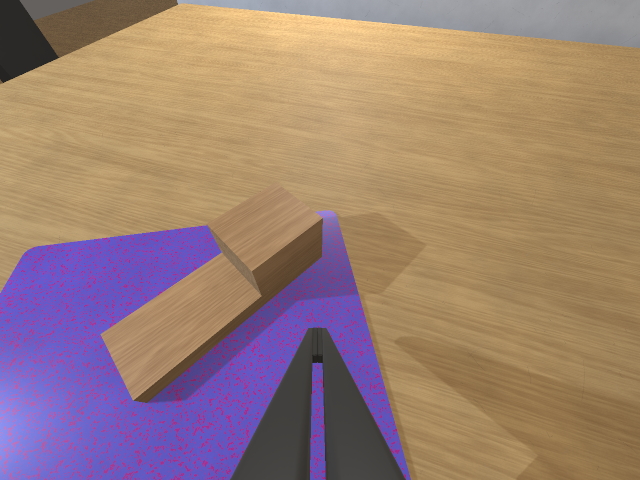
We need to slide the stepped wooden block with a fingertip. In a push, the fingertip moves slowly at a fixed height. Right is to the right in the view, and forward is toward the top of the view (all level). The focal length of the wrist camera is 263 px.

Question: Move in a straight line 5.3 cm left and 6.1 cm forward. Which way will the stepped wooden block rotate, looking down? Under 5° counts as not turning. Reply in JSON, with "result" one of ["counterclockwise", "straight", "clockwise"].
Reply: {"result": "counterclockwise"}

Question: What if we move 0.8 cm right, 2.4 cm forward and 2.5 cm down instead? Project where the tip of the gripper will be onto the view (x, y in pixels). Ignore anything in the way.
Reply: (328, 308)

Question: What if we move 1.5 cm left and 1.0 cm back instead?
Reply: (291, 348)
